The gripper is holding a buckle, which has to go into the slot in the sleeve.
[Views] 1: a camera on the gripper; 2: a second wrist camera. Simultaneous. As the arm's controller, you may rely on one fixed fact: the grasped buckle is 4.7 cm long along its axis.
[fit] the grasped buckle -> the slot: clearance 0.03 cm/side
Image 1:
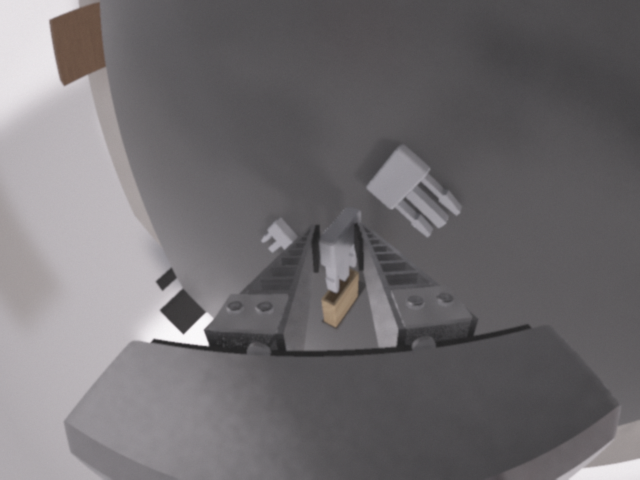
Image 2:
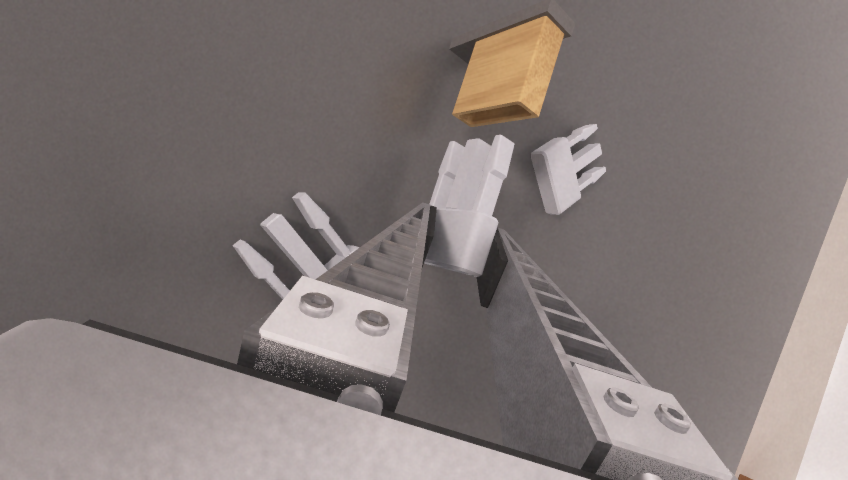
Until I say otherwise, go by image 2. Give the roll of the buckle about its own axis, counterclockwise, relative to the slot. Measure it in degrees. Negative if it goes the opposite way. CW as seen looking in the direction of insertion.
+1
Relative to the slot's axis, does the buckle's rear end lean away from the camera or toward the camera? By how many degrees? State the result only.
0°
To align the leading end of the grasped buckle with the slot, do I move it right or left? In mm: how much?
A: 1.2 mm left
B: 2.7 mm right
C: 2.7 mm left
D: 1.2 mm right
D
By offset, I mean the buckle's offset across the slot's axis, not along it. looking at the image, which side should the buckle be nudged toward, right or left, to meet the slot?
right
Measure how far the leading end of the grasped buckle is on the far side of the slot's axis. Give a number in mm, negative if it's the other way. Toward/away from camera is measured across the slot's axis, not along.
-1.0
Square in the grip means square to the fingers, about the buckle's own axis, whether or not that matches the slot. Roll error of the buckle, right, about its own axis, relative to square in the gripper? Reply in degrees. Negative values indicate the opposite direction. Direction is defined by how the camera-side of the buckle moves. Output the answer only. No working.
+32
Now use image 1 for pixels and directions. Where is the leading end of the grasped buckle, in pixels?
(342, 276)
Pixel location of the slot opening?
(340, 285)
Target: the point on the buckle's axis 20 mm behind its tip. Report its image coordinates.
(341, 256)
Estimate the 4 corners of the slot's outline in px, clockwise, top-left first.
(347, 269), (356, 272), (333, 303), (324, 298)
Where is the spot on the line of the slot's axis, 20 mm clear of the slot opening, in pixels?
(340, 267)
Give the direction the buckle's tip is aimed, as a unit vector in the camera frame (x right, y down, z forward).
[0.08, 0.73, 0.68]
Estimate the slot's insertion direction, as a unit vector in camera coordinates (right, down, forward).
[0.08, 0.73, 0.68]
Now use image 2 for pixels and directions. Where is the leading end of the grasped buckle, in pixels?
(480, 142)
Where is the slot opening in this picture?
(492, 115)
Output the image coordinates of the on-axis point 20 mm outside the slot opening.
(476, 166)
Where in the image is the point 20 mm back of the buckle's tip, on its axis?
(463, 194)
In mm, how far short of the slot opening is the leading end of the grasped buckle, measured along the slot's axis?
11.5 mm
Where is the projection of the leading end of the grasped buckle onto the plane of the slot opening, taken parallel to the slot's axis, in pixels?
(489, 113)
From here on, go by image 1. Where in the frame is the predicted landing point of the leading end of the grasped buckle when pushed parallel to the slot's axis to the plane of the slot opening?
(342, 286)
